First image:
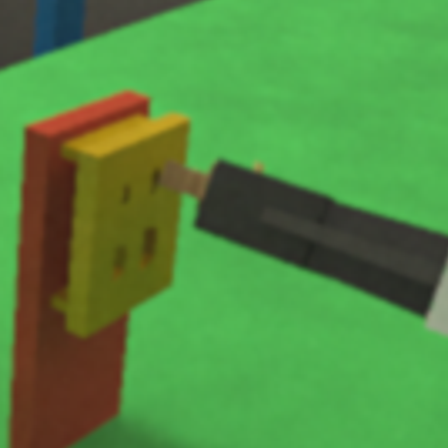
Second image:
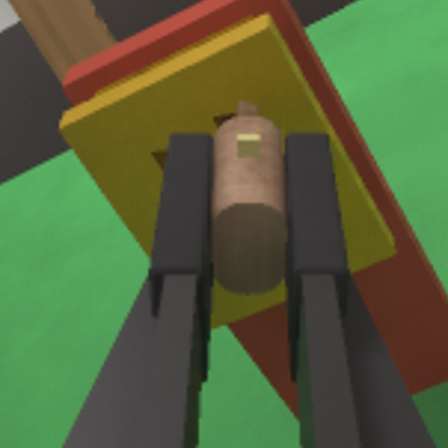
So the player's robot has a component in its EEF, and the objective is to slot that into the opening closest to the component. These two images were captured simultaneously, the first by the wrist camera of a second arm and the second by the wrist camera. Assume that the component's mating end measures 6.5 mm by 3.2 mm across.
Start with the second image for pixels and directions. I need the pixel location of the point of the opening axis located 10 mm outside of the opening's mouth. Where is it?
[231, 164]
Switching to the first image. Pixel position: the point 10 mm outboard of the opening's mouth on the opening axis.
[190, 192]
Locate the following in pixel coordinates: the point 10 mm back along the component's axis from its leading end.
[199, 185]
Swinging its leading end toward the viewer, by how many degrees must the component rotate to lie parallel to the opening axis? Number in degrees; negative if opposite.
0
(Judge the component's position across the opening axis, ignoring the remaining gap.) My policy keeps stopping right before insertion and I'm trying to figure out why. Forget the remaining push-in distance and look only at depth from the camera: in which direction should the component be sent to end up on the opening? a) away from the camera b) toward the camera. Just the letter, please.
b
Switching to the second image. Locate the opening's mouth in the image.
[232, 130]
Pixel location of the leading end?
[247, 118]
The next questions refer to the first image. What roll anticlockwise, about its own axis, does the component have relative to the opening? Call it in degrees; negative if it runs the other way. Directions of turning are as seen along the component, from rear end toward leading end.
-28
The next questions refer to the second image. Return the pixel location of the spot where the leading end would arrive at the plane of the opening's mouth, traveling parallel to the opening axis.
[247, 117]
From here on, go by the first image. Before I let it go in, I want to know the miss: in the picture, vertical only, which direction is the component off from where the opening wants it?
Up
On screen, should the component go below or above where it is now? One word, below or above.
below
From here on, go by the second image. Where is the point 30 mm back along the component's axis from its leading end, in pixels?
[249, 232]
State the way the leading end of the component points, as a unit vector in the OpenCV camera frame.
[-0.01, -0.35, 0.94]
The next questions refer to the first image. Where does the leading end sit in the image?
[165, 173]
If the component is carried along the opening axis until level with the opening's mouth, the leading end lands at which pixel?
[164, 173]
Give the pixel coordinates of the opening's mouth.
[156, 180]
